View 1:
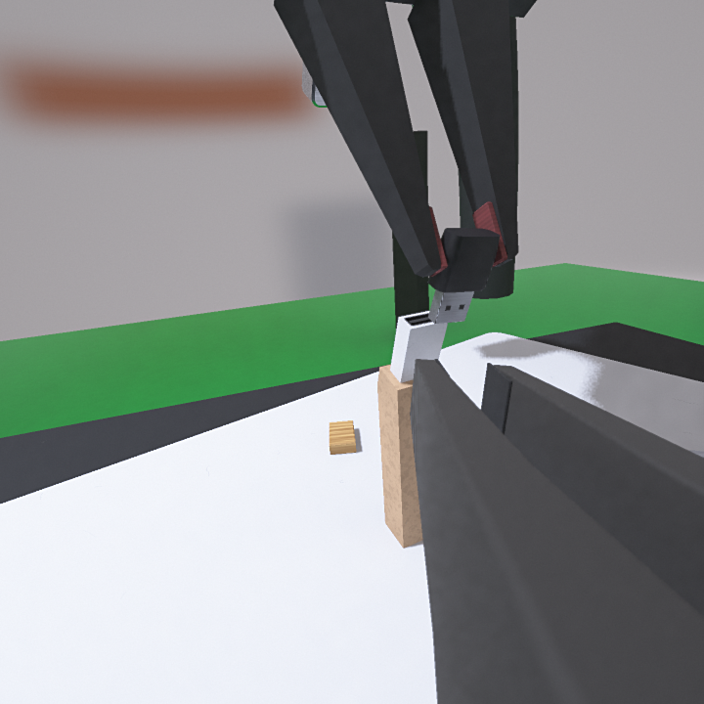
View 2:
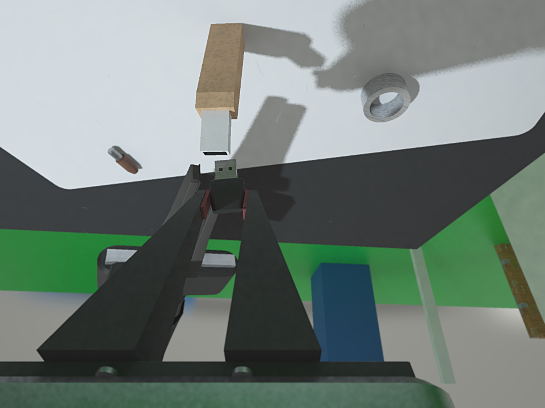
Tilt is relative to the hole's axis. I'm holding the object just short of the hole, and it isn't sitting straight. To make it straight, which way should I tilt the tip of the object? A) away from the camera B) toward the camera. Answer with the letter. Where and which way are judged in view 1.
A

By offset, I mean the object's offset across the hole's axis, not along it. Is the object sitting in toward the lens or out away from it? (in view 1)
in

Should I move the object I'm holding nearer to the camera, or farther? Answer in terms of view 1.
I should move it farther.

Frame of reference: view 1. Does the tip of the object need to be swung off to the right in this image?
Yes.

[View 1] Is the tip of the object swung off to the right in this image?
No.

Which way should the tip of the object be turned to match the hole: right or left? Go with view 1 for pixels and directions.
Right

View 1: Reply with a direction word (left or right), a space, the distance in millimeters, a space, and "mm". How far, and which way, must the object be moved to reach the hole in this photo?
left 7.4 mm

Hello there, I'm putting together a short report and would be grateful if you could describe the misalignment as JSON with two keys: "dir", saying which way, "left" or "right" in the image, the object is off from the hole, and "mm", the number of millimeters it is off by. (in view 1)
{"dir": "right", "mm": 7.4}

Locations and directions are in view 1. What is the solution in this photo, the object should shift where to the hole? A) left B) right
A
